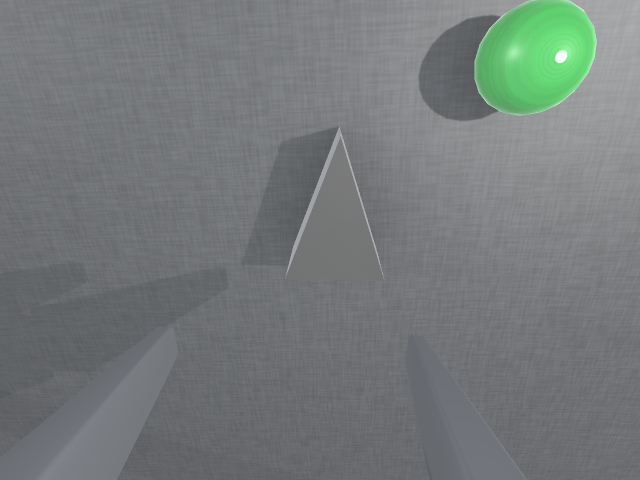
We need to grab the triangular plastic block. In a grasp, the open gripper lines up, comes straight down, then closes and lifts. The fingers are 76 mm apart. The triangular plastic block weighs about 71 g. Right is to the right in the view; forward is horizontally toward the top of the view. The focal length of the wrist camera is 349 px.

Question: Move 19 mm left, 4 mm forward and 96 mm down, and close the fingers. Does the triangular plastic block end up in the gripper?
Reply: No.
